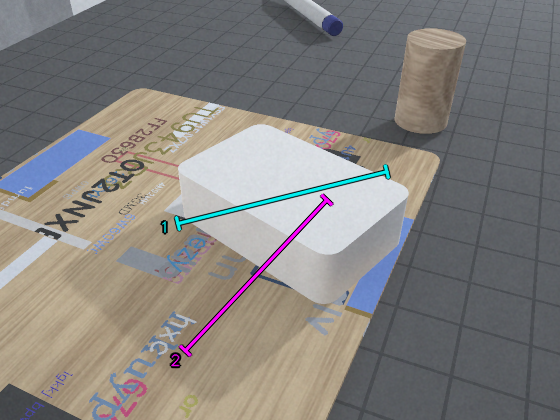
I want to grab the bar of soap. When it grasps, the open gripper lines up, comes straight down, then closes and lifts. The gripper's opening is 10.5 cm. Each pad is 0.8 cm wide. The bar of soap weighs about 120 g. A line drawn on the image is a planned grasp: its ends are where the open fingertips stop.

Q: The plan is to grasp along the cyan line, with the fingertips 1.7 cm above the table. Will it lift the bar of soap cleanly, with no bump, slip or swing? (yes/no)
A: yes
